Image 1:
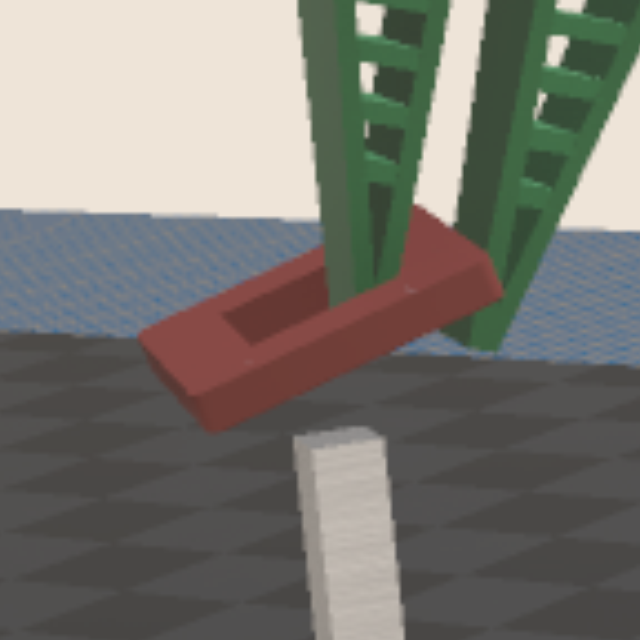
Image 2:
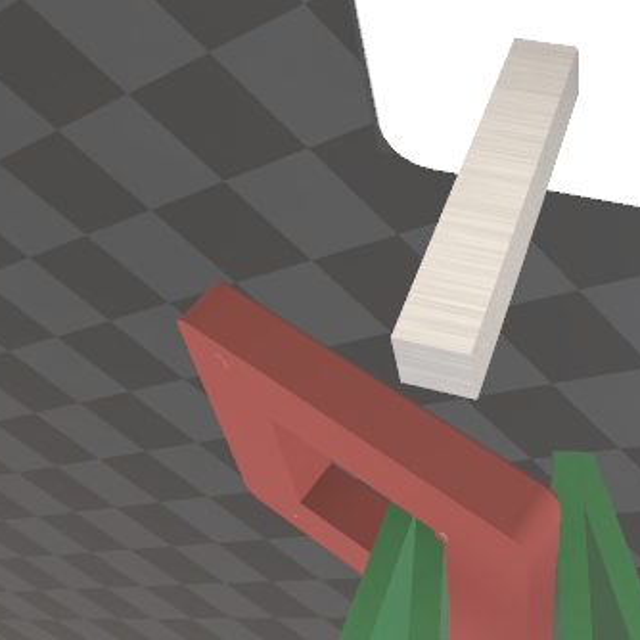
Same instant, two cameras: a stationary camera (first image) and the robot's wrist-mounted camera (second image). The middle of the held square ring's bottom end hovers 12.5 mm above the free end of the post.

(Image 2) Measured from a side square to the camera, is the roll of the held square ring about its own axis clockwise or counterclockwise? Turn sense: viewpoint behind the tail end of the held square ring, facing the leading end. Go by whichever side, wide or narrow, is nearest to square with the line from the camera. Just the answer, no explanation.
Counterclockwise
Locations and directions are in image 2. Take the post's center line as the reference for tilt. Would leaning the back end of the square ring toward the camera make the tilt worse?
No
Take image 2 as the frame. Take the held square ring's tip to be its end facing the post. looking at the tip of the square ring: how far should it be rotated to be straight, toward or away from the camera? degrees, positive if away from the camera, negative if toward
+6°
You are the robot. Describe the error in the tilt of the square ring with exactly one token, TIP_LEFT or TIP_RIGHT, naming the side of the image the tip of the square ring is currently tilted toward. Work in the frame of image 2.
TIP_RIGHT
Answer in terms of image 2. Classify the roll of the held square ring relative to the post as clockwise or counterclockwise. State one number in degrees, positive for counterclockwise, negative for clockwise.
-3
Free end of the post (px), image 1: (337, 437)
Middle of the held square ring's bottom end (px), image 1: (324, 335)
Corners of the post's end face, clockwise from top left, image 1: (292, 436), (363, 425), (383, 438), (312, 449)
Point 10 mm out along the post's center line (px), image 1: (329, 356)
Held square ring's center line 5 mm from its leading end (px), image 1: (308, 298)
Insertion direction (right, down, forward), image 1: [0.09, 0.95, 0.29]
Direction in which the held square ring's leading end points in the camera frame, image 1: [0.37, 0.85, 0.37]
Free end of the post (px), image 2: (434, 369)
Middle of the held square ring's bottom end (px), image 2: (393, 471)
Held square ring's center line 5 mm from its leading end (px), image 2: (362, 512)
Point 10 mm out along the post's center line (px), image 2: (403, 452)
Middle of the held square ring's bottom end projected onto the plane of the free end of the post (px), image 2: (433, 364)
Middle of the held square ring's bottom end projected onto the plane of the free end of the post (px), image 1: (335, 436)
